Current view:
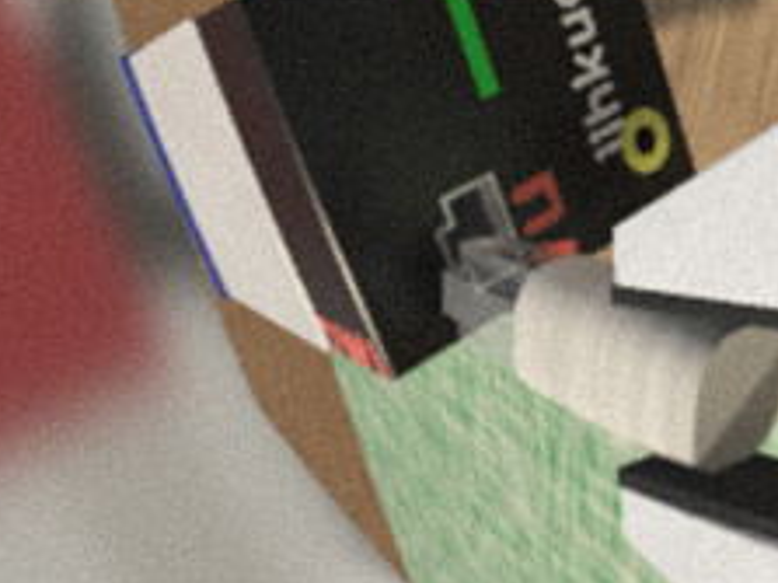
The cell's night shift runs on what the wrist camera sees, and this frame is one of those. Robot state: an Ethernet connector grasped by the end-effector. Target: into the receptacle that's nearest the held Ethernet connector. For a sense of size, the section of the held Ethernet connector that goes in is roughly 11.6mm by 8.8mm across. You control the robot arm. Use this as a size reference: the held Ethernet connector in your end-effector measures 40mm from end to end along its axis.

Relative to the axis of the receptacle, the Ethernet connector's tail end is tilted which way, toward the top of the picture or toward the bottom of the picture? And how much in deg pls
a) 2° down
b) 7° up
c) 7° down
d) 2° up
c
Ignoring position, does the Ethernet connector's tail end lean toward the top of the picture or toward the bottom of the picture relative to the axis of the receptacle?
Down
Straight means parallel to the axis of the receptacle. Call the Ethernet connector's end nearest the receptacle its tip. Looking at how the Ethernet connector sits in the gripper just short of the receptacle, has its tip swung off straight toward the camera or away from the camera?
Its tip has swung 5° toward the camera.
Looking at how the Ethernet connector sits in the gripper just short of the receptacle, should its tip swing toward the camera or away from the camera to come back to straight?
Its tip should swing 5° away from the camera.
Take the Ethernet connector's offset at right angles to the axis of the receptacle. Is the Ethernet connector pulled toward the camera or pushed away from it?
pulled
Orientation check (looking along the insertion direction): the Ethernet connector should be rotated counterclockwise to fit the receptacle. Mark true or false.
True
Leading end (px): (481, 284)
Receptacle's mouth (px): (484, 232)
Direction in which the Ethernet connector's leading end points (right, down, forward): [-0.63, -0.16, 0.76]
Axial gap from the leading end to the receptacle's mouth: 5 mm
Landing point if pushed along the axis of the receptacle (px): (459, 279)
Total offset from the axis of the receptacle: 7 mm
